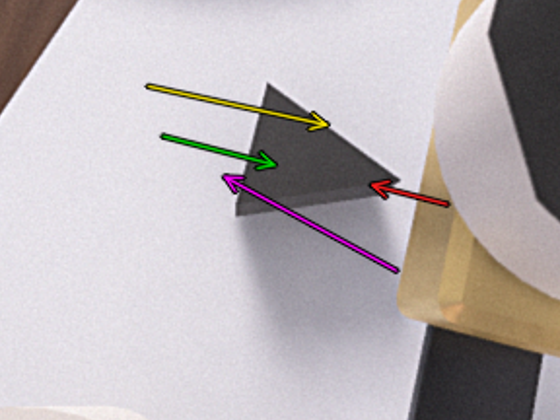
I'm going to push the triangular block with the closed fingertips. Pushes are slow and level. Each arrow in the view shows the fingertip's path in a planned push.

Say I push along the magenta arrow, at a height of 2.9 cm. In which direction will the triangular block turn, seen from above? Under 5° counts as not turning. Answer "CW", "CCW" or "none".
CW
